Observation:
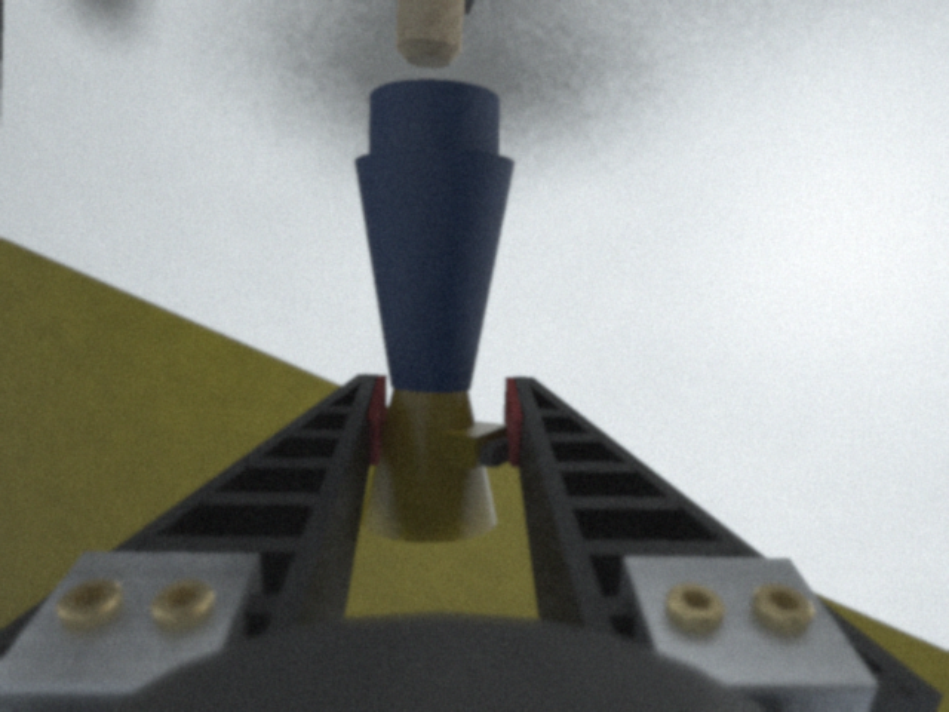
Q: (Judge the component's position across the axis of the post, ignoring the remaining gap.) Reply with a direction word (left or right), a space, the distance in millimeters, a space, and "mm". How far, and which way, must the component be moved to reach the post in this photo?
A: left 2 mm
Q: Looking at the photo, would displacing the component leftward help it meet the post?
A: Yes
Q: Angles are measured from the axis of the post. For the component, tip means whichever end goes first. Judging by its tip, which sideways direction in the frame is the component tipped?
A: Left
